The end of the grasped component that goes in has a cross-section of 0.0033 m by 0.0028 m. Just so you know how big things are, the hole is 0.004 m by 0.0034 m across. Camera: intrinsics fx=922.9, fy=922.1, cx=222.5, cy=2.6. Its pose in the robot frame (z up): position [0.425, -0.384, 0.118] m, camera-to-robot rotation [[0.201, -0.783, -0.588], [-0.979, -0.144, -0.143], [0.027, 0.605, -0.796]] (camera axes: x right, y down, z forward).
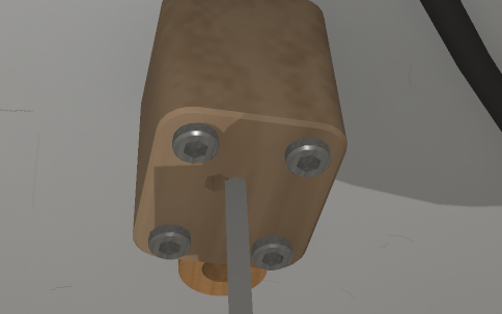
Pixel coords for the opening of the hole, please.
x=217, y=183
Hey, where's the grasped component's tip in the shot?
x=235, y=183
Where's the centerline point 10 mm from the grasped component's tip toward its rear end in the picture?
x=237, y=244
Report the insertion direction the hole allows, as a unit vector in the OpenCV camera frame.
[-0.03, -0.60, 0.80]
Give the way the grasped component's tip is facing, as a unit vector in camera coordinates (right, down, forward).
[-0.02, -0.63, 0.78]
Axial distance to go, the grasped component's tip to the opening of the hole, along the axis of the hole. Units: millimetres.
4.2 mm
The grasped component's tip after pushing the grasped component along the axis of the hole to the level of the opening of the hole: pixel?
x=234, y=160
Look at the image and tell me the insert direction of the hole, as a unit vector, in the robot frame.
[0.00, 0.00, -1.00]
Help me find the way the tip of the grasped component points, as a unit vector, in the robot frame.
[0.03, 0.00, -1.00]
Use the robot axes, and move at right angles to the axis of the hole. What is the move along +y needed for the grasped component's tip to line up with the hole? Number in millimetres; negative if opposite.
1.4
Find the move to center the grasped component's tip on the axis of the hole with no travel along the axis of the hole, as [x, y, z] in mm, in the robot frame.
[-4.9, 1.4, 0.0]
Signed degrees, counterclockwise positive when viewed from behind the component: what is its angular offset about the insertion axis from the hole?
+13
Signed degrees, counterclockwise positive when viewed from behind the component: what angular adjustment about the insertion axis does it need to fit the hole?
-13
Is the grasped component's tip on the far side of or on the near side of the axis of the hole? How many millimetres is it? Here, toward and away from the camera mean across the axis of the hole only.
4.5 mm to the near side
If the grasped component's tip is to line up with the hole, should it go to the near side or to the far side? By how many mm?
4.5 mm to the far side
